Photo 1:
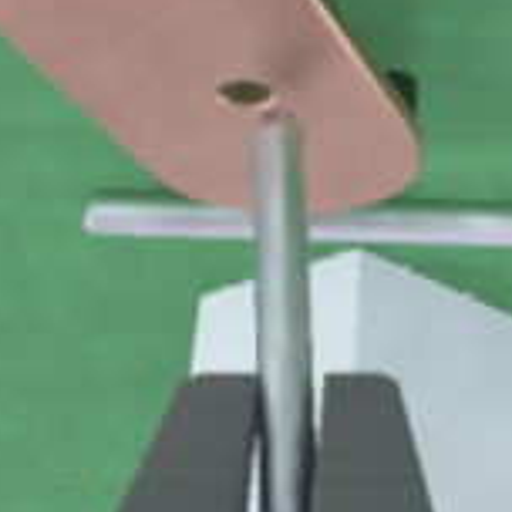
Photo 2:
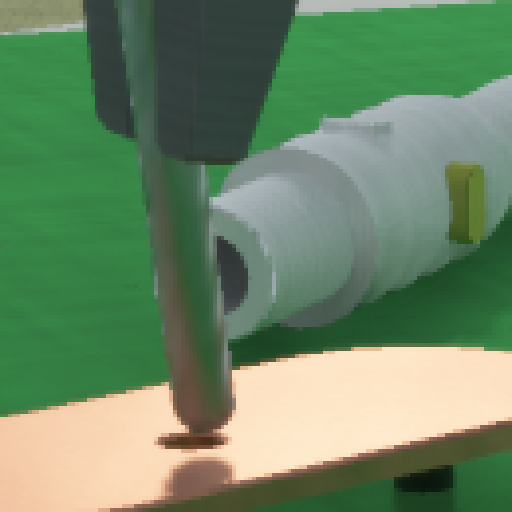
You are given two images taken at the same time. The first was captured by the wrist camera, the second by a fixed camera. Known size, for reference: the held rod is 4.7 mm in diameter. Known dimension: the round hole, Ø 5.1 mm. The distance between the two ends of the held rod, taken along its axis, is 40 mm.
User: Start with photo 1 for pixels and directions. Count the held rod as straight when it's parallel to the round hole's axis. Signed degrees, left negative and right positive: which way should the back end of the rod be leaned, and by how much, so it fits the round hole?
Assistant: -7°
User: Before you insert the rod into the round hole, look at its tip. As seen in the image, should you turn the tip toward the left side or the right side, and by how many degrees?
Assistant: The right side, 7 degrees
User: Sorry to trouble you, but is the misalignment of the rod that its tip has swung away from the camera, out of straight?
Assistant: No
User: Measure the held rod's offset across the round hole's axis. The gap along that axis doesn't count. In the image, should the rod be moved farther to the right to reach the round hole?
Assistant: No
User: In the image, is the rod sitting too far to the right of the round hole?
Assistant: Yes
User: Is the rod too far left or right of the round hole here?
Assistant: right
